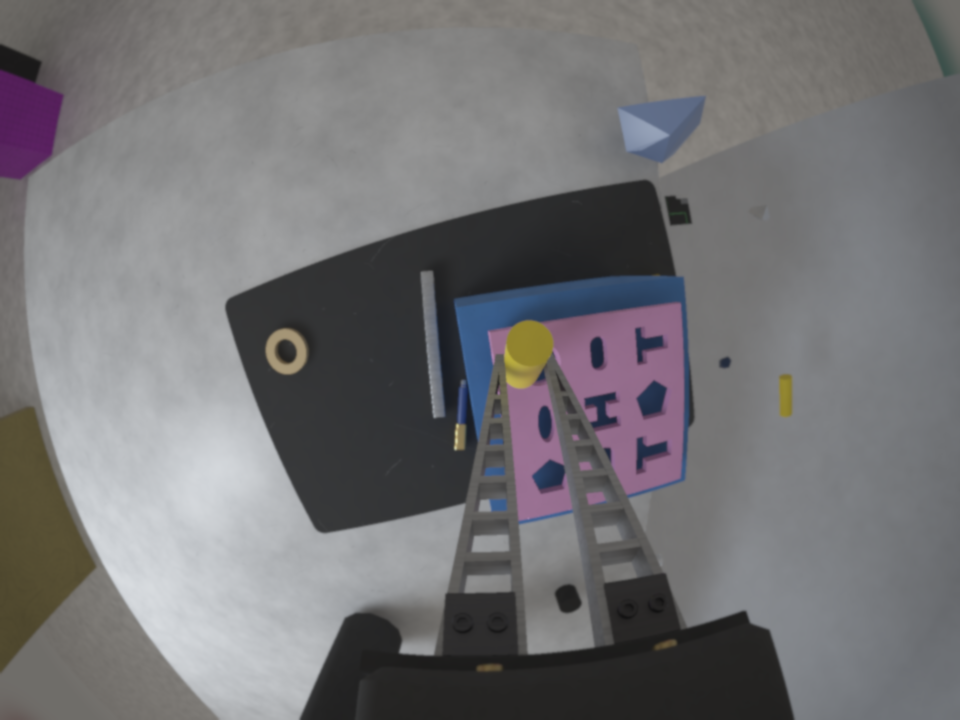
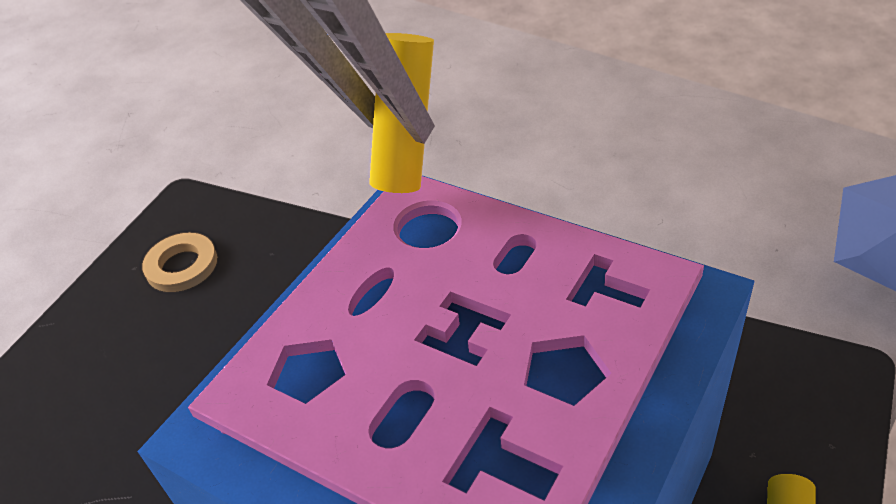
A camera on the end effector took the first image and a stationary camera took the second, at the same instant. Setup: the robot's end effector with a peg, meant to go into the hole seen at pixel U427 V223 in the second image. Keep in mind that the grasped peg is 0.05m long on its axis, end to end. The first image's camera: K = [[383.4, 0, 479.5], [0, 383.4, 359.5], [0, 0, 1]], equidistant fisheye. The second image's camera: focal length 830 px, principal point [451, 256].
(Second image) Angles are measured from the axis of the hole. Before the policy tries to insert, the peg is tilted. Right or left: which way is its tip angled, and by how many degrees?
Left, 14 degrees

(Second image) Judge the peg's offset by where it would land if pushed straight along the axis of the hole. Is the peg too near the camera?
No

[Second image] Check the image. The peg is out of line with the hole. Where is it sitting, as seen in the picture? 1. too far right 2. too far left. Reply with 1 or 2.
2

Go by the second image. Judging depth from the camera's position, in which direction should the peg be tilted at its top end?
Toward the camera's position

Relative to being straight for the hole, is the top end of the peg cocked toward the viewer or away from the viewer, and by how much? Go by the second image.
Away from the viewer, 22°

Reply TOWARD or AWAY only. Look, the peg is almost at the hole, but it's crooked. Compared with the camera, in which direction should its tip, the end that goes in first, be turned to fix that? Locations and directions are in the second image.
AWAY
